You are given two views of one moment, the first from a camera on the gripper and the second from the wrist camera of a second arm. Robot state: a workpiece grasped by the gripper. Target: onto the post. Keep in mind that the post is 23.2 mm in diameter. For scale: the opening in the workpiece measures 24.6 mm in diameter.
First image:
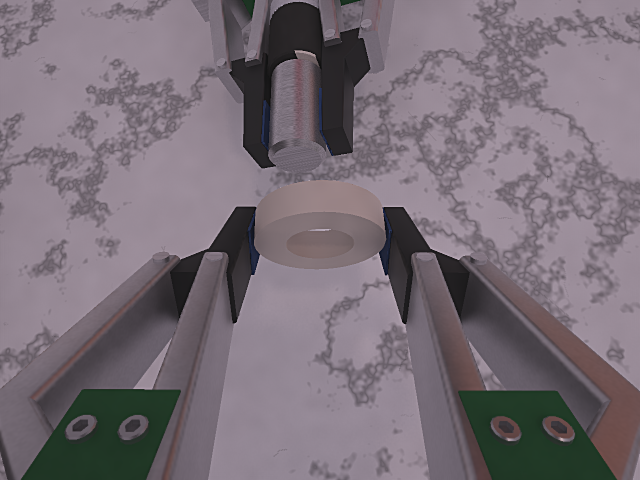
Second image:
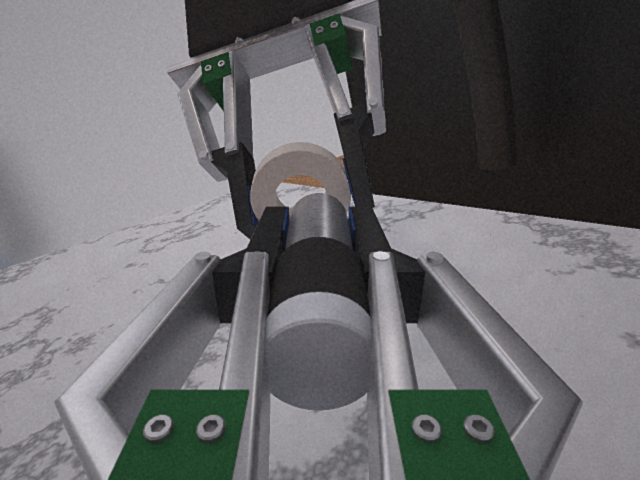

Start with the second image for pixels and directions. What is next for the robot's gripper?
Swing the workpiece's rear end 3° right and 4° to the far side, pivoting on its leading end. Shift the workpiece 8 mm right and 2 mm to the near side. Then slide it straight on.
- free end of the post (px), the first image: (297, 160)
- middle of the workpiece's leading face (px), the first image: (319, 216)
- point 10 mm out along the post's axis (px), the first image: (297, 182)
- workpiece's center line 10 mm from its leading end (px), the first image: (320, 240)
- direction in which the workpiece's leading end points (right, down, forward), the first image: [-0.03, -0.89, 0.45]
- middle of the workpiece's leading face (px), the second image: (300, 199)
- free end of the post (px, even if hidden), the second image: (318, 217)
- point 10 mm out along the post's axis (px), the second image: (318, 208)
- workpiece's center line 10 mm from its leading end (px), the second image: (300, 190)
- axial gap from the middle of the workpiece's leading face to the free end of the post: 25 mm
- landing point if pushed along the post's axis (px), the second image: (298, 221)
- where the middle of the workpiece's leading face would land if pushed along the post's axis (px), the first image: (318, 158)
